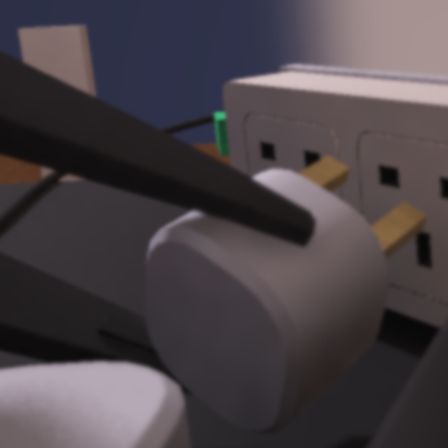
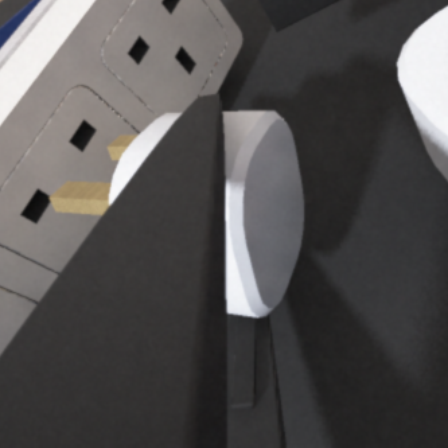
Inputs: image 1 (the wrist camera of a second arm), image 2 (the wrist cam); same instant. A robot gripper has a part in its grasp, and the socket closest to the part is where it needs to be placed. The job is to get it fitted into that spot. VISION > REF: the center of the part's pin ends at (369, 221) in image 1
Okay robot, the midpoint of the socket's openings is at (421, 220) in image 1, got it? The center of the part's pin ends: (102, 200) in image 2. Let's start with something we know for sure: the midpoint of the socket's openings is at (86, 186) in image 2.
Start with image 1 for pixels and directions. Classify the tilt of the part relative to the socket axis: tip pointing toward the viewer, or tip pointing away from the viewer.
away
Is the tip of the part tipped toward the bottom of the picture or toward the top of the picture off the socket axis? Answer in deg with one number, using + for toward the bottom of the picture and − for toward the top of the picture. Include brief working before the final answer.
Tip at (369, 221)
30 mm back along its center line: (279, 288)
If it were straight, that would be at (257, 260)
The difference has a component of 33.5 px toward the bottom of the picture
At about 4.87 px/mm, that's 33.5 / 4.87 = 6.9 mm
Its back end leans asin(6.9 / 30) = 13° that way, so its tip points toward the top of the picture
Answer: -13
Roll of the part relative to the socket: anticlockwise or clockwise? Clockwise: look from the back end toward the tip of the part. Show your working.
Across its tip, its midline runs from (322, 192) to (417, 252)
Matched to the socket, that would run from (323, 215) to (418, 228)
So it's rolled about 27° clockwise
Answer: clockwise
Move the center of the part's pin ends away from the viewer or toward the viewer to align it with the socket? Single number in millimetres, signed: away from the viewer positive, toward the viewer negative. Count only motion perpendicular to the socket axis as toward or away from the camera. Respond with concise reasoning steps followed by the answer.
Image 1: tip at (369, 221), socket at (421, 220)
Image 2: tip at (102, 200), socket at (86, 186)
Let g be the gap along the axis, d the offset away from image 1's camera, and s the offset downward in image 1
s ≈ -3.9 mm
In image 1 it looks 11.7 mm out along the axis: 0.76 g + 0.64 d + 0.01 s = 11.7
In image 2 it looks 2.6 mm across the axis (down is positive): 1.0 d - 0.06 s = 2.6
Solving: g = 13.5 mm, d = 2.4 mm
Answer: -2.4
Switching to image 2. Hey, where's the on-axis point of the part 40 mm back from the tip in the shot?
(244, 208)
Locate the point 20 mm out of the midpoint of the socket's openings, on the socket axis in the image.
(132, 196)
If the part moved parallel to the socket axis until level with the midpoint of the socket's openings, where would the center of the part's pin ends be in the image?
(72, 194)
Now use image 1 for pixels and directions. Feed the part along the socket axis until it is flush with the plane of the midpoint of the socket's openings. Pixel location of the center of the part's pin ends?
(410, 207)
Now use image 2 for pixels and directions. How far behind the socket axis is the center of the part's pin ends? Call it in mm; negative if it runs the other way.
-3.7
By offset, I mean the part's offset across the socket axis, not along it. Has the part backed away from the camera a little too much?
No
